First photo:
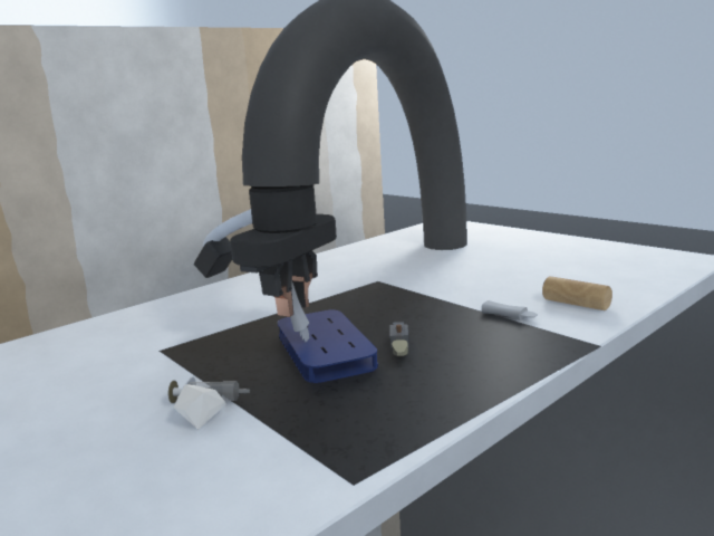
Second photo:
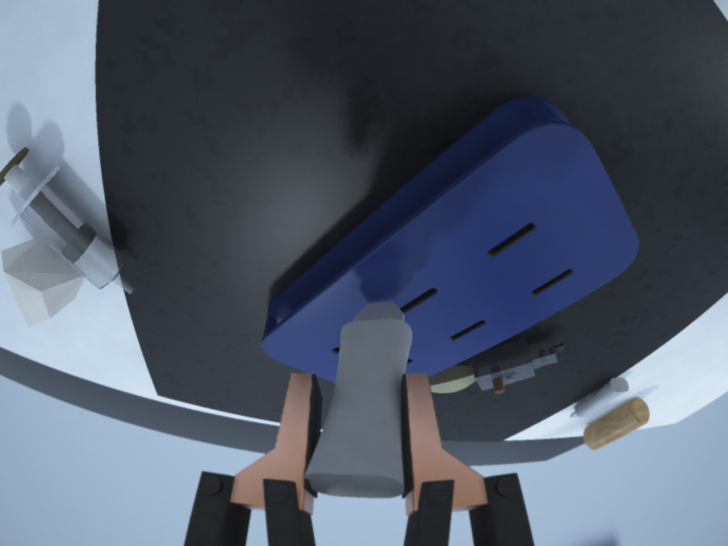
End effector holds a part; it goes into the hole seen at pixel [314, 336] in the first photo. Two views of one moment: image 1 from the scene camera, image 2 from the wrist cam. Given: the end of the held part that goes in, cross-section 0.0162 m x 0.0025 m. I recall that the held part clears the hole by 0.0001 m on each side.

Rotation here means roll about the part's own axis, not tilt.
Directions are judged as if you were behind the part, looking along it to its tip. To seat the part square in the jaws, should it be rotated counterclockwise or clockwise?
clockwise
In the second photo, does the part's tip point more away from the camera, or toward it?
away
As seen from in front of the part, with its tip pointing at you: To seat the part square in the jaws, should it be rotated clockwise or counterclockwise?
counterclockwise
